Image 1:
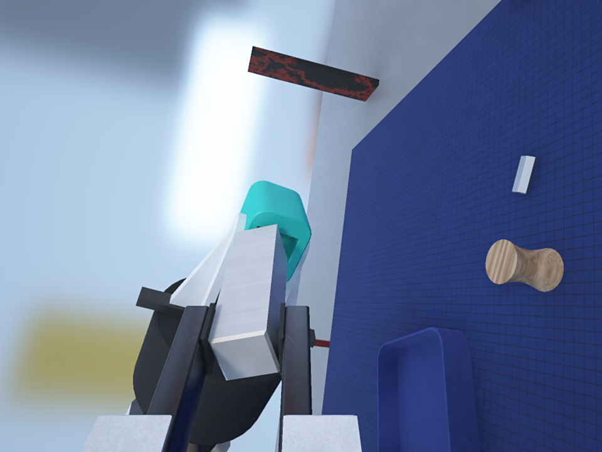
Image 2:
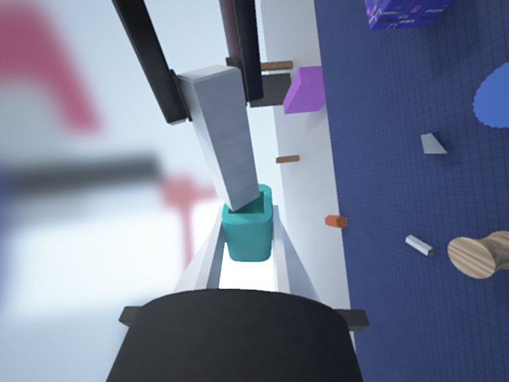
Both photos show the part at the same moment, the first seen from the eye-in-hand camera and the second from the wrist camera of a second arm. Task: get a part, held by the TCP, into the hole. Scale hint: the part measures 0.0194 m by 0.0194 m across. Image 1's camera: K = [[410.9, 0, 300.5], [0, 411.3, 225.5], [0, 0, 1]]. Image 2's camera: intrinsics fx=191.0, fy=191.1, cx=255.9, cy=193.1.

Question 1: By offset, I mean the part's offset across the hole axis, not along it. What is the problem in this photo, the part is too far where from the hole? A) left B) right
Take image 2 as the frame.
A
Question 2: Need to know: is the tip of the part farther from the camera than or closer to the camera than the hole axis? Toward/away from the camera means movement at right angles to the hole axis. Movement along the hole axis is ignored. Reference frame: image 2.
farther
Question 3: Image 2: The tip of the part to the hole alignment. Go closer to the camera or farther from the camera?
closer
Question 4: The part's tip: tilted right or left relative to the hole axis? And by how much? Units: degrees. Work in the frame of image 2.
right, 6°
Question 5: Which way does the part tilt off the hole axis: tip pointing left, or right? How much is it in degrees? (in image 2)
right, 6°
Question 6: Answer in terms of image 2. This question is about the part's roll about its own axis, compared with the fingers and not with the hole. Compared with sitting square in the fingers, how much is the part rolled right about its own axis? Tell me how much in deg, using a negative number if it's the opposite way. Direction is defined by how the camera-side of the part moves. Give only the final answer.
+13
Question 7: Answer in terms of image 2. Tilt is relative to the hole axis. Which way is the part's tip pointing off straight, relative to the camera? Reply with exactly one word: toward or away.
away
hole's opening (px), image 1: [270, 251]
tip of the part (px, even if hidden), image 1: [262, 244]
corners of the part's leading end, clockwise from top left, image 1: [238, 232], [275, 225], [284, 256], [249, 263]
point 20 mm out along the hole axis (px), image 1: [273, 275]
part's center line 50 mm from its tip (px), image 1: [250, 319]
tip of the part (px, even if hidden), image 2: [238, 196]
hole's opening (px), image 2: [247, 201]
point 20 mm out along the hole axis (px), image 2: [245, 173]
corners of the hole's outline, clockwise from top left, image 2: [233, 191], [263, 191], [264, 212], [228, 212]
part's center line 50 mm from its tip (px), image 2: [218, 117]
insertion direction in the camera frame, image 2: [0.02, 0.79, 0.61]
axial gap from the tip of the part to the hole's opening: 1 mm
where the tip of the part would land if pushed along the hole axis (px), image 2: [239, 198]
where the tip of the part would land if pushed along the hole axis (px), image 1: [262, 243]
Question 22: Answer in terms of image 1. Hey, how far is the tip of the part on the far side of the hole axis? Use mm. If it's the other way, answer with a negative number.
-5
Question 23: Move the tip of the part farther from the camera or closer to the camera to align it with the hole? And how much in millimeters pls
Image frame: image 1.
farther, 5 mm
